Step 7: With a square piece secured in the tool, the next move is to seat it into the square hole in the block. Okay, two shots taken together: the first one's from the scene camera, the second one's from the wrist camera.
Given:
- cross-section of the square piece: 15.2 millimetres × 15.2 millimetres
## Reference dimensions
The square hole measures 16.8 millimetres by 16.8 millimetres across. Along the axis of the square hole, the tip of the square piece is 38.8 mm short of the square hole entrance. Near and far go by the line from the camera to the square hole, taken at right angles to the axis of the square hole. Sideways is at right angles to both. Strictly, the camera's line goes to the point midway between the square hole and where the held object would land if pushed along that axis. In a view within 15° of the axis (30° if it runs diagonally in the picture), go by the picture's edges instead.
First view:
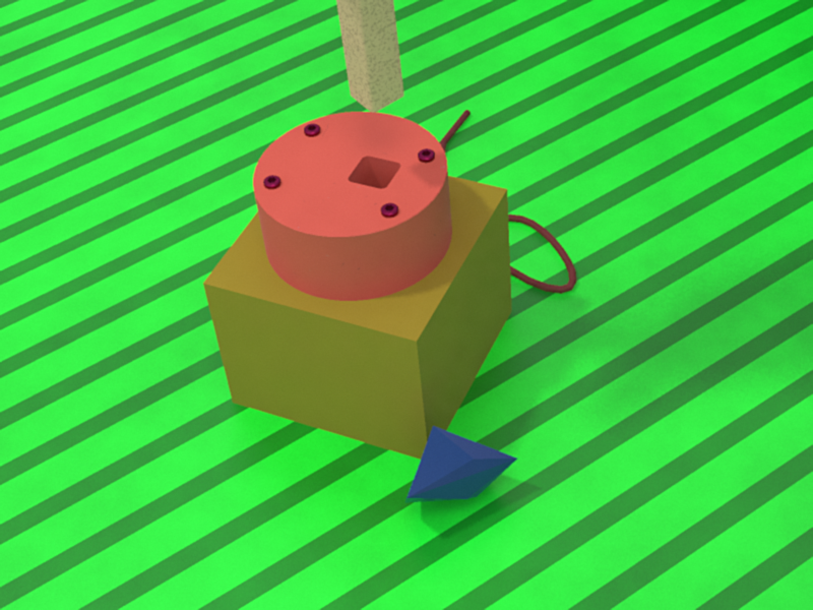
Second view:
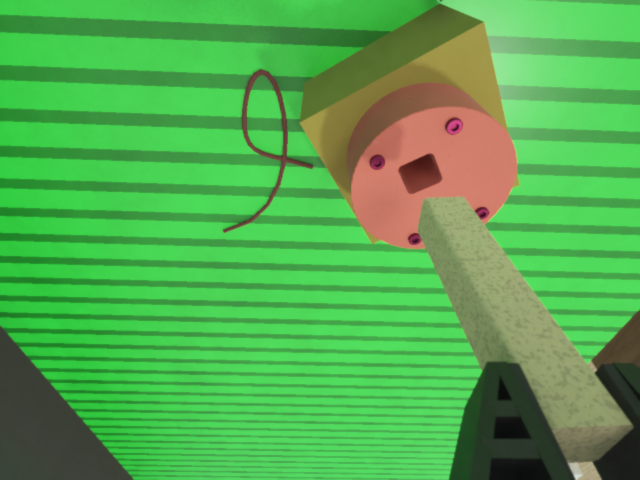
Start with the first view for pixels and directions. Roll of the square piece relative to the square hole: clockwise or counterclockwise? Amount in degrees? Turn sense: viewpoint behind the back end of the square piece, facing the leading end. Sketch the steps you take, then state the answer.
Across its leading end, its midline runs from (360, 103) to (393, 85)
Matched to the square hole, that would run from (368, 107) to (385, 81)
So it's rolled about 28° clockwise
So: Clockwise, 28 deg

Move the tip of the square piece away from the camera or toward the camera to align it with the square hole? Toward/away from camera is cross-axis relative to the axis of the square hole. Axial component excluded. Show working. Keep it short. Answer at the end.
The first view: leading end at (377, 94), square hole at (374, 172)
The second view: leading end at (440, 215), square hole at (420, 174)
Let g be the gap along the axis, d the offset away from the first view's camera, and s the offset to the right in the first view
s ≈ 4.4 mm
In the first view it looks 28.2 mm out along the axis: 0.78 g + 0.63 d = 28.2
In the second view it looks 0.5 mm across the axis (right is positive): -0.88 d - 0.47 s = 0.5
Solving: g = 38.5 mm, d = -2.9 mm
So: Away

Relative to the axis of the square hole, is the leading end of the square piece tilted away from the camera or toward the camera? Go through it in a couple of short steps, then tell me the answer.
Leading end at (377, 94)
30 mm back along its center line: (368, 29)
If it were straight, that would be at (369, 25)
The difference has a component of 2.8 px toward the camera
At about 1.59 px/mm, that's 2.8 / 1.59 = 1.8 mm
Its back end leans asin(1.8 / 30) = 3° that way, so its leading end points away from the camera
So: Away
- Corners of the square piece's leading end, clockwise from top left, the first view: (348, 94), (381, 75), (405, 95), (373, 113)
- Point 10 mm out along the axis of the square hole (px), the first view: (372, 152)
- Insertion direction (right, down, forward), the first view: [0.08, 0.71, 0.70]
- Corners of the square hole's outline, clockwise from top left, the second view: (396, 168), (432, 151), (443, 180), (409, 195)
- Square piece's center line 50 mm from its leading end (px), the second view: (504, 324)
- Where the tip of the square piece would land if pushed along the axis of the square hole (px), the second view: (417, 165)
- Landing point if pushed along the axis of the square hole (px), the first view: (386, 175)

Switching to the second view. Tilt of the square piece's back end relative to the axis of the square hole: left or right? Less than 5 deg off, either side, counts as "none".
none

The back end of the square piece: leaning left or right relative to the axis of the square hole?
Right
